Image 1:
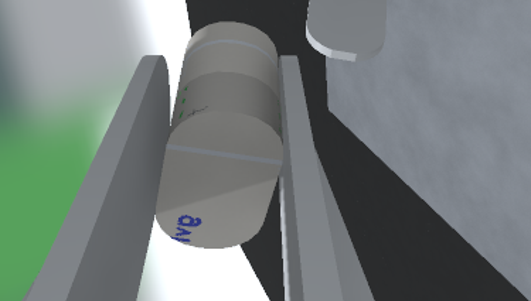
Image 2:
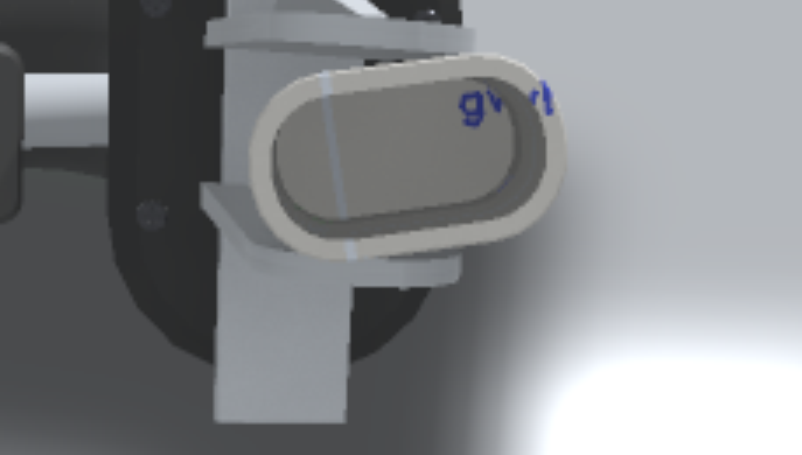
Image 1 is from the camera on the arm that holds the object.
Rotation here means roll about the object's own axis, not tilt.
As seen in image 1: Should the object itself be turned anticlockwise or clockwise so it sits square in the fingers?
anticlockwise
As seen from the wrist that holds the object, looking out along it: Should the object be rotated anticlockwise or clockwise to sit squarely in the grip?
anticlockwise
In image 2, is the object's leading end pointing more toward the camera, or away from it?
toward
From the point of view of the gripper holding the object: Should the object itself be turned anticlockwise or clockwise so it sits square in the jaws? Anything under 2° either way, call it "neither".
anticlockwise
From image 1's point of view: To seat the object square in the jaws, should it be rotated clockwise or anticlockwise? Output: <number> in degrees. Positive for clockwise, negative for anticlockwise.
-11
